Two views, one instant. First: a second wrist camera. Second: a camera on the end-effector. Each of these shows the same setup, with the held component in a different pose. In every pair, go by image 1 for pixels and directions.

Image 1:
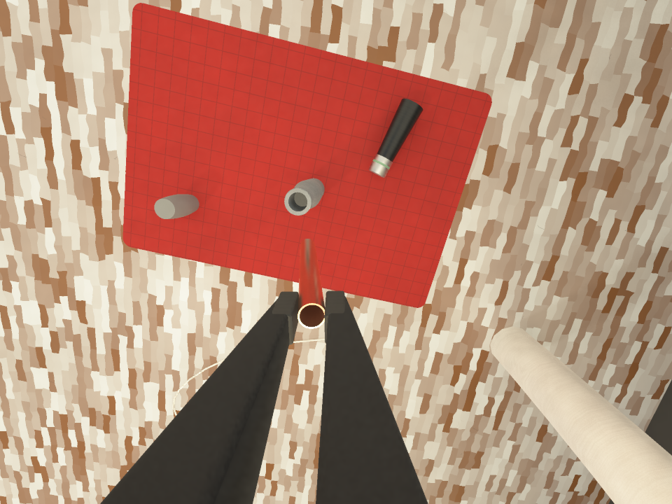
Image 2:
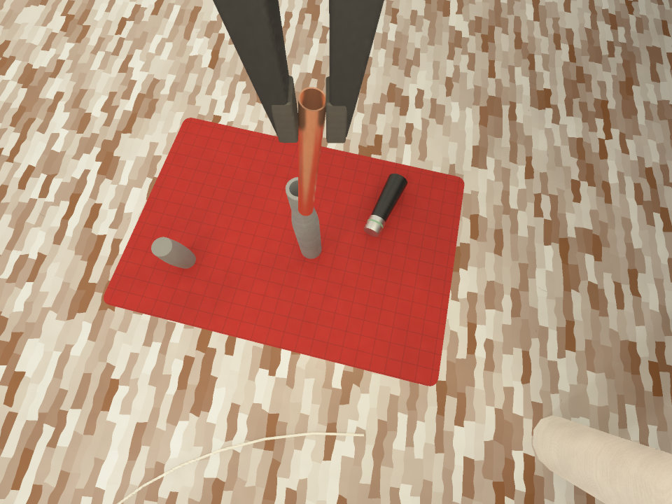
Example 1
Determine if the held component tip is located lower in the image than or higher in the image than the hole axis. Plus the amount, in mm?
Lower, 25.6 mm

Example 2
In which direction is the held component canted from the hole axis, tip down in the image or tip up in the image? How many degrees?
Up, 1 degree

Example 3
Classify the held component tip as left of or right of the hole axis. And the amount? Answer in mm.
Right, 8.1 mm

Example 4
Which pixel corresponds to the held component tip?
(307, 245)

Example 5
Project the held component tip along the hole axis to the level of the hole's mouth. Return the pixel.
(310, 238)

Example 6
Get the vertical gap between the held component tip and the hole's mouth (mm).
21.6 mm

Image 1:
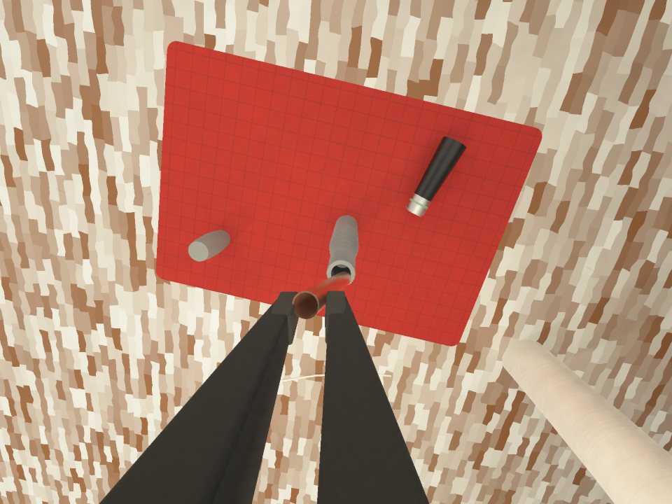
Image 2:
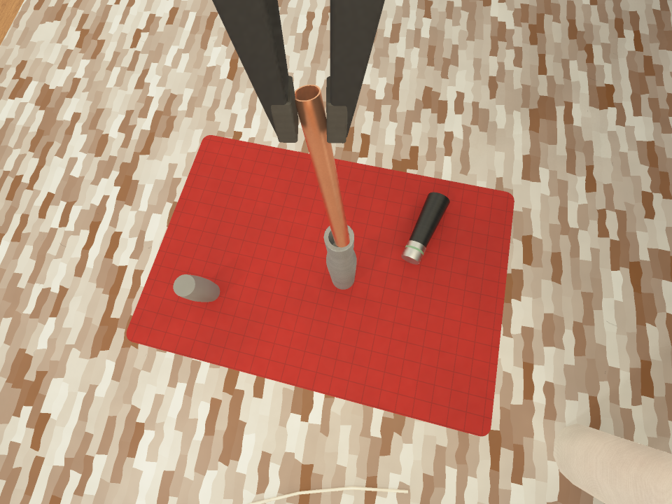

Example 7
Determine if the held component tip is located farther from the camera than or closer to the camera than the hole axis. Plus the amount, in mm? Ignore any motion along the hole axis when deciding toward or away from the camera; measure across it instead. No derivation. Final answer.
Farther, 2.7 mm

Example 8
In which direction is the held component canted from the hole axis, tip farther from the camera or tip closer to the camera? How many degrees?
Farther, 15 degrees

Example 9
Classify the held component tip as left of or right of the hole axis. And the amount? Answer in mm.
Right, 2.3 mm

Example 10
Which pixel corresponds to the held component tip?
(343, 278)

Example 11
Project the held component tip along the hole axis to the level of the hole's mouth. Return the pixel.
(343, 278)

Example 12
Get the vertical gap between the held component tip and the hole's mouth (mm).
1.6 mm

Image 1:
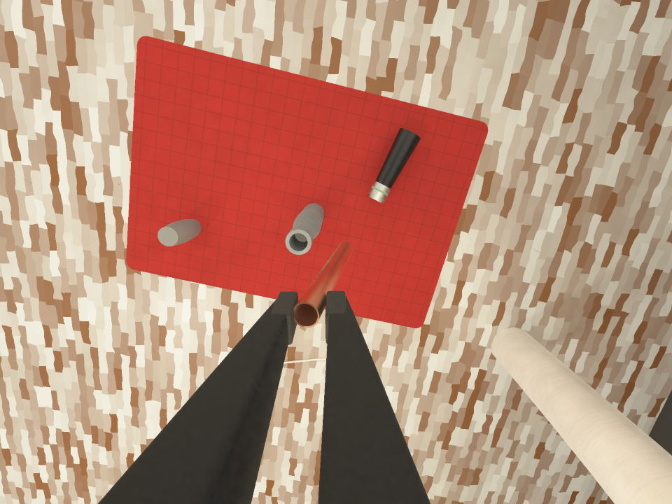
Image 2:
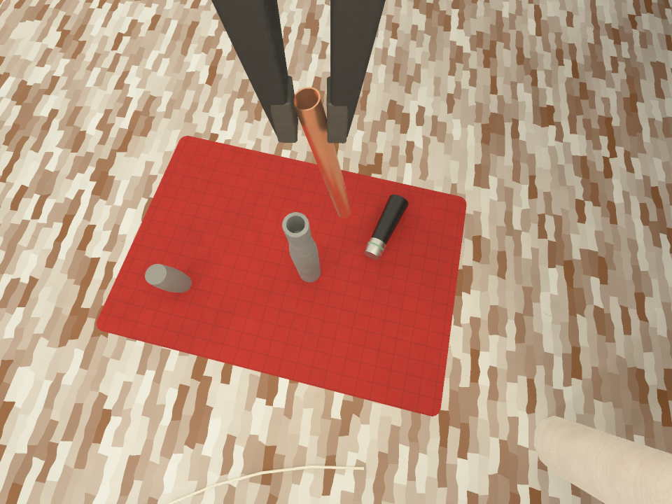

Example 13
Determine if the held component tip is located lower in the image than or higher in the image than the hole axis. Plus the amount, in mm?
Higher, 1.0 mm

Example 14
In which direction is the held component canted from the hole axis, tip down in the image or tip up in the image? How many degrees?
0 degrees

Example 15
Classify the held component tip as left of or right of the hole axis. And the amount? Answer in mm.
Right, 33.0 mm

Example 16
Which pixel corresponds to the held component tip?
(346, 248)

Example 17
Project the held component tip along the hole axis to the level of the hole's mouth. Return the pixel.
(344, 240)

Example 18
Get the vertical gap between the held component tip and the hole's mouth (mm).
21.5 mm

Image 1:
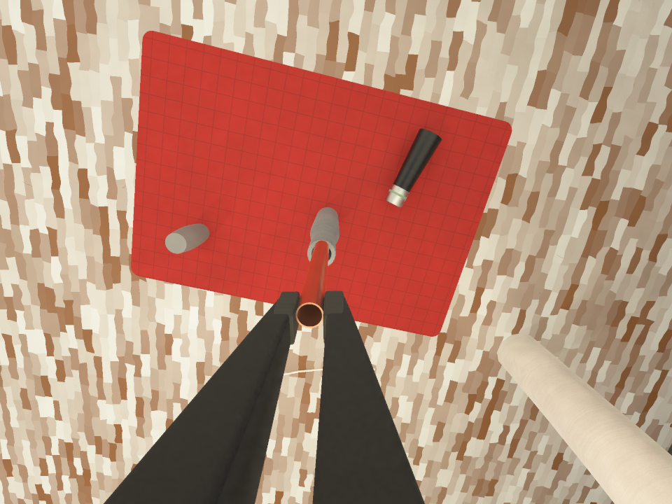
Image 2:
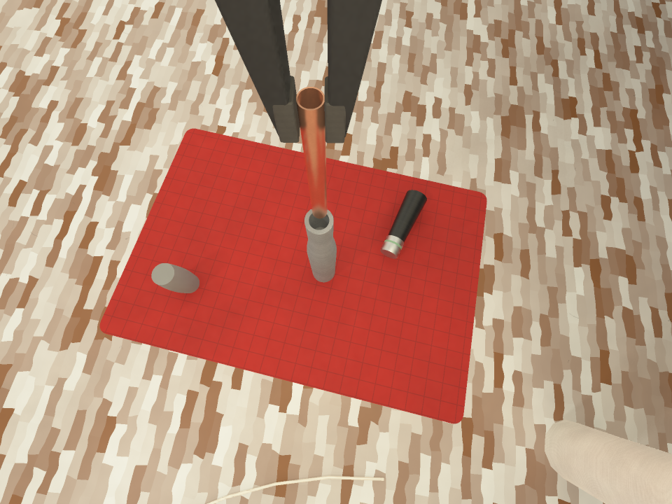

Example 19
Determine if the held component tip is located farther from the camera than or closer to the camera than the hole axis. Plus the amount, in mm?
Closer, 4.9 mm

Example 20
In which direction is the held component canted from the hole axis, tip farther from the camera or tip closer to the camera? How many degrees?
0 degrees

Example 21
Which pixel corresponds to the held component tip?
(321, 247)

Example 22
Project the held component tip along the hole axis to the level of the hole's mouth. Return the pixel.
(321, 246)

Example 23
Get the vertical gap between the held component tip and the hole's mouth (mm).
2.6 mm
